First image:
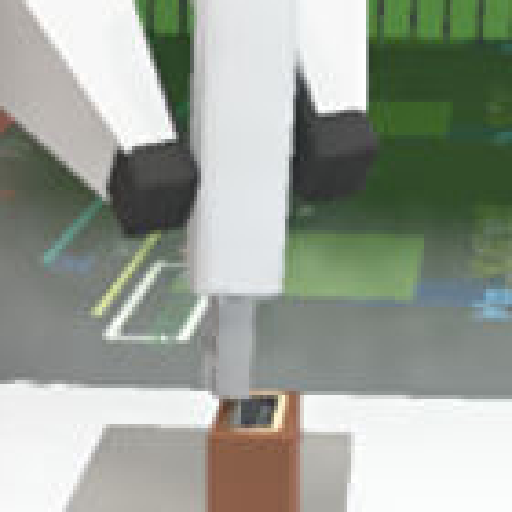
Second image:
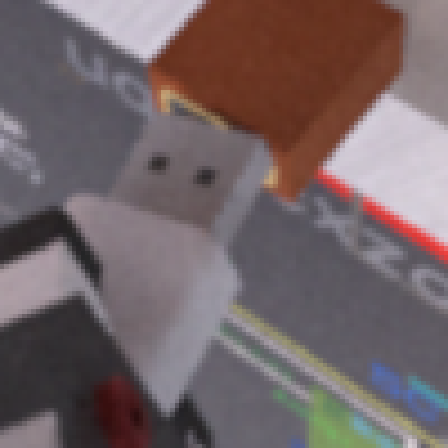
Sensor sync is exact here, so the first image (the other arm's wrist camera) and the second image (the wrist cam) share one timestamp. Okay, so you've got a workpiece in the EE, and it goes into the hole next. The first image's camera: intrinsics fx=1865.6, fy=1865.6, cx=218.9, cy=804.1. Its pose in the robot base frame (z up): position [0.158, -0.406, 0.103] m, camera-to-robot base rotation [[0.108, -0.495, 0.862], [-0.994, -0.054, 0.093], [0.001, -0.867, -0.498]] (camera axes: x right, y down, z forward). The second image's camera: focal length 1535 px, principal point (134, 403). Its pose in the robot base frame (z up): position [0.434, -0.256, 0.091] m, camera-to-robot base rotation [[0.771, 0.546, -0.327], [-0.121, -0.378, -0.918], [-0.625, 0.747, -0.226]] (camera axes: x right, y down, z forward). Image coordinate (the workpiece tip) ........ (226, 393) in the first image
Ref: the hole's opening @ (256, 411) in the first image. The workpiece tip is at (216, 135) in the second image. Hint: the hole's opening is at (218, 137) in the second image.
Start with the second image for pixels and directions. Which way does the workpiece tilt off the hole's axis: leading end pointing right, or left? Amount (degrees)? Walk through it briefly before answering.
Leading end at (216, 135)
20 mm back along its center line: (117, 307)
If it were straight, that would be at (84, 287)
The difference has a component of 38.1 px right
At about 10.76 px/mm, that's 38.1 / 10.76 = 3.5 mm
Its rear end leans asin(3.5 / 20) = 10° that way, so its leading end points left
=> 10 degrees left

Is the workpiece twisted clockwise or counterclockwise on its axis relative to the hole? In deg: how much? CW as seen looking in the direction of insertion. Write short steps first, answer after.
Across its leading end, its midline runs from (164, 121) to (269, 150)
Matched to the hole, that would run from (161, 113) to (272, 157)
So it's rolled about 13° counterclockwise
=> 13 degrees counterclockwise

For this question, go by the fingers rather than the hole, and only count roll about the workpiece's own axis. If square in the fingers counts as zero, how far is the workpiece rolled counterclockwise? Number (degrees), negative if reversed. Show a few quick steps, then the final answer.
Across its leading end, its midline runs from (164, 121) to (269, 150)
Square in the fingers, that would run from (172, 132) to (262, 138)
So it's rolled about 18° clockwise
=> -18

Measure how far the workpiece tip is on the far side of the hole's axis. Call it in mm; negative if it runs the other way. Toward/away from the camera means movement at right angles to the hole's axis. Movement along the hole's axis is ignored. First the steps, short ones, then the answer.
The second image: leading end at (216, 135), hole at (218, 137)
The first image: leading end at (226, 393), hole at (256, 411)
Let g be the gap along the axis, d the offset away from the second image's camera, and s the offset to the right in the second image
s ≈ -0.2 mm
In the second image it looks 0.0 mm out along the axis: 0.92 g + 0.38 d = 0.0
In the first image it looks -3.7 mm across the axis (right is positive): 0.88 d + 0.48 s = -3.7
Solving: g = 1.7 mm, d = -4.1 mm
=> -4.1
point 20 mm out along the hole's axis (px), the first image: (257, 243)
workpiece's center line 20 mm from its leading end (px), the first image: (235, 220)
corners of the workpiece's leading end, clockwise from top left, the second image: (157, 107), (263, 136), (275, 163), (171, 134)
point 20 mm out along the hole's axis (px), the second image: (90, 284)
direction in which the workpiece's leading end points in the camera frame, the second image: [0.47, -0.84, 0.25]
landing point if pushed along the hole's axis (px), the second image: (227, 123)
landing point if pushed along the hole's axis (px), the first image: (226, 406)

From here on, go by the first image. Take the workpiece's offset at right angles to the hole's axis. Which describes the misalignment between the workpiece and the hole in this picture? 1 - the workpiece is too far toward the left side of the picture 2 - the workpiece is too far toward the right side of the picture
1

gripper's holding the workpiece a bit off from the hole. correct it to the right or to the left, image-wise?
to the right

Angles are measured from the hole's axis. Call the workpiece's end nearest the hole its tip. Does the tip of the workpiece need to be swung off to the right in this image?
Yes.

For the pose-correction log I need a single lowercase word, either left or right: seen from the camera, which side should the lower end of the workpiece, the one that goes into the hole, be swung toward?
right

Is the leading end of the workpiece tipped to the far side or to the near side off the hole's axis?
near side

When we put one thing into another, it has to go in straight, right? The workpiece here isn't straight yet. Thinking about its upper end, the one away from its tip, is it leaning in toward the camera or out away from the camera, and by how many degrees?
Out away from the camera, 10 degrees.

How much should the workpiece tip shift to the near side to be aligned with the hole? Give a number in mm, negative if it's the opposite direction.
1.8

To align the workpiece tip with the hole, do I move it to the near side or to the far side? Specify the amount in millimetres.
1.8 mm to the near side
